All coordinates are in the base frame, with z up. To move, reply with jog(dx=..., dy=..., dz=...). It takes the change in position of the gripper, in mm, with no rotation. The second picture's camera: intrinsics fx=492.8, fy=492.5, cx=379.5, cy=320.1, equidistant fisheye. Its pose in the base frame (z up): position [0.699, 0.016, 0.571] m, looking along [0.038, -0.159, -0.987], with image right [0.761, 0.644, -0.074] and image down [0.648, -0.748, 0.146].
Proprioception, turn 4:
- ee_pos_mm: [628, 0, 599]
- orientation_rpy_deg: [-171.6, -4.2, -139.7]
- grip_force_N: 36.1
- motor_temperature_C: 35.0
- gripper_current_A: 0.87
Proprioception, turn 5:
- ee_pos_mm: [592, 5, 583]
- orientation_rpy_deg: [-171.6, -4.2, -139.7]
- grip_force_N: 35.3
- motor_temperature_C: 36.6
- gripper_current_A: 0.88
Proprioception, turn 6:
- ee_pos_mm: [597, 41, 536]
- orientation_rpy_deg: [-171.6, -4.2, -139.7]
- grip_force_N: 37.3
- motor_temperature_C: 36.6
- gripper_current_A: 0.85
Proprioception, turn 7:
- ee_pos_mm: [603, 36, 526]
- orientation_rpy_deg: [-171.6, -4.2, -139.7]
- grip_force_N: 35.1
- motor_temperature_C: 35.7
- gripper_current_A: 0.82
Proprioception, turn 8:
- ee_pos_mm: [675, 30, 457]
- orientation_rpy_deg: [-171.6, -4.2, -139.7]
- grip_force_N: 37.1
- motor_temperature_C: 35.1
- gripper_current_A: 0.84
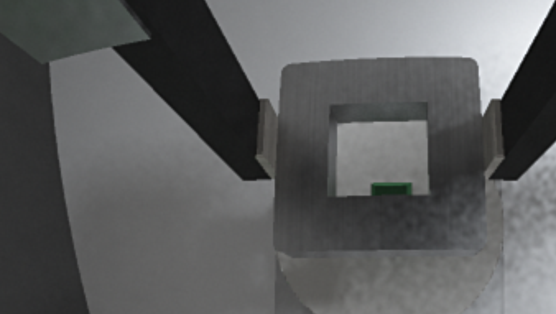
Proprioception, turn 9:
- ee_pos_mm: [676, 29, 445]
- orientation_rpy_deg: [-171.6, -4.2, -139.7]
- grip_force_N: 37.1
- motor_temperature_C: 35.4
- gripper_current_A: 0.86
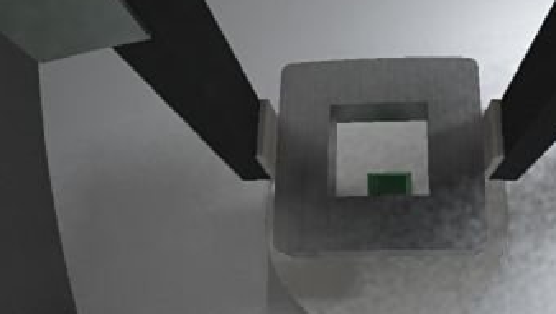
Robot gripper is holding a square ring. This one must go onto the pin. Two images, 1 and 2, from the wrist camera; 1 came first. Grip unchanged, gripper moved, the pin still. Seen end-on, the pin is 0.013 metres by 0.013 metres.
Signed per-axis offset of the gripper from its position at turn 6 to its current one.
[79, -12, -91]
